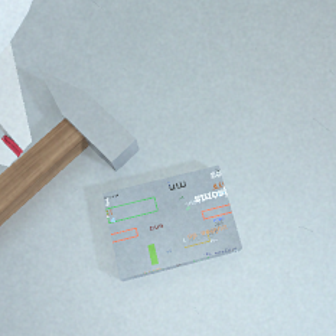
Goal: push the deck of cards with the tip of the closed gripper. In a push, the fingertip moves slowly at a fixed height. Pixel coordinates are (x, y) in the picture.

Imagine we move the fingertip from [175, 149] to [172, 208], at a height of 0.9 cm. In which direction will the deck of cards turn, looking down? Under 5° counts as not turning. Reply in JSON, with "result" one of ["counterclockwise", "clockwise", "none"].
{"result": "none"}
